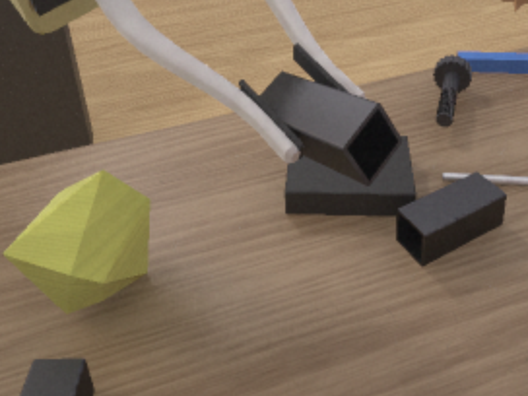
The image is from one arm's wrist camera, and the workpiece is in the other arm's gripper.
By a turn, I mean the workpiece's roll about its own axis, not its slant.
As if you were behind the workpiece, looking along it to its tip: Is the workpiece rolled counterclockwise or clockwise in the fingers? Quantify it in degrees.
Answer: clockwise, 13°
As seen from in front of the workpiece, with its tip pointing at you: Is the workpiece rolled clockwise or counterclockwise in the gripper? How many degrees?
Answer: counterclockwise, 13°
